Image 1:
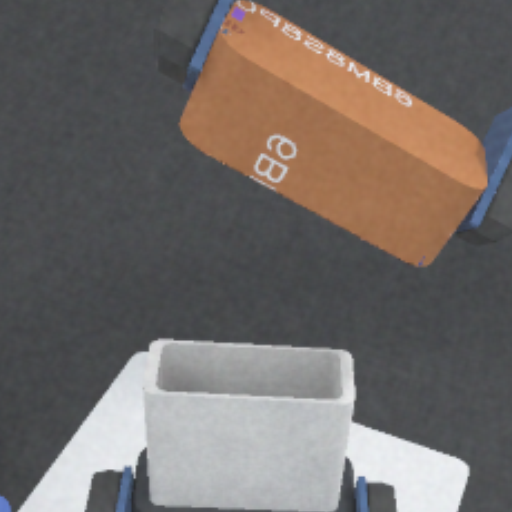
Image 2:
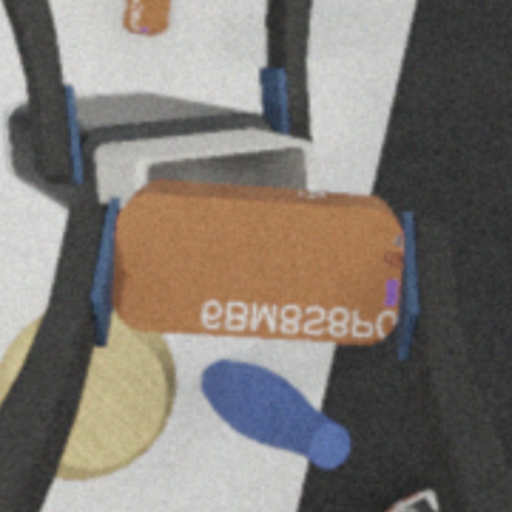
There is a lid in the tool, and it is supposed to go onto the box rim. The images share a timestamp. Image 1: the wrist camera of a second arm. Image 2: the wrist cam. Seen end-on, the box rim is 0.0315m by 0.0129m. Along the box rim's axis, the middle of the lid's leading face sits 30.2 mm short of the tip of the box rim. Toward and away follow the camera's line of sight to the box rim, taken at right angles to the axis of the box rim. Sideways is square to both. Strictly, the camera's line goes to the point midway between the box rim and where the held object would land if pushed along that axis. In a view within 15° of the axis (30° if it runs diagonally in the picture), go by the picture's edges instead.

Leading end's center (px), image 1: (314, 178)
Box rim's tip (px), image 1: (250, 370)
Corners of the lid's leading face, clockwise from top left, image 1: (201, 82), (432, 212), (431, 277), (171, 136)
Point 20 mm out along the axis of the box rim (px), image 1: (256, 257)
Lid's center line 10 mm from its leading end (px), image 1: (351, 112)
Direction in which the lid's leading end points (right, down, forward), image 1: [-0.47, 0.62, 0.62]
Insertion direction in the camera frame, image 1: [-0.09, 0.71, 0.70]
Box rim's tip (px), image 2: (230, 187)
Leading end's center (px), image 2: (260, 250)
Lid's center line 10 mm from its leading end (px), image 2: (260, 265)
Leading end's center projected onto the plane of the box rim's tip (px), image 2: (190, 217)
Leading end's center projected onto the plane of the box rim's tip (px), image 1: (297, 356)

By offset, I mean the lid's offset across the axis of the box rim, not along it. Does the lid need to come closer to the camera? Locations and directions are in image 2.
No.

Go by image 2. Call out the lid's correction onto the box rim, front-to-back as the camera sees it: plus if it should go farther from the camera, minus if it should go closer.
+4 mm

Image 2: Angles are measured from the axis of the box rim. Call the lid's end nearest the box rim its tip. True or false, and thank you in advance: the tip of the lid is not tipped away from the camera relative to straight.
False

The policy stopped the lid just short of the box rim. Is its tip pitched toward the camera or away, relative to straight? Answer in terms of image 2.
Its tip is pitched away from the camera.

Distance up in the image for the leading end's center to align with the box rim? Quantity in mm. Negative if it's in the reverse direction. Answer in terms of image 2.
+7

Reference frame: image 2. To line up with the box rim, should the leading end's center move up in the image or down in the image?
Up

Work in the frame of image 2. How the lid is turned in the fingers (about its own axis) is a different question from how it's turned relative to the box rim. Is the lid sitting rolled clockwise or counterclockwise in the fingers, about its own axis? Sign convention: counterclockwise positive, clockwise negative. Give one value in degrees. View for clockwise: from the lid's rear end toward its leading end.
-1

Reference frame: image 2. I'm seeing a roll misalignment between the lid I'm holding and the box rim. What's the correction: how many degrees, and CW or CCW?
8° CCW

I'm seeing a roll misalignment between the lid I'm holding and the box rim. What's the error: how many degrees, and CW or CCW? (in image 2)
8° CW

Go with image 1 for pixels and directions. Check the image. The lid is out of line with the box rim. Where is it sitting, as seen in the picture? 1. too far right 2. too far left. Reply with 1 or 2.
1

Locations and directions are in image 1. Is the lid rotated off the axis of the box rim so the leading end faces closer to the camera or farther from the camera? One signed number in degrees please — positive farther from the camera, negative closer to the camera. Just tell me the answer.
0
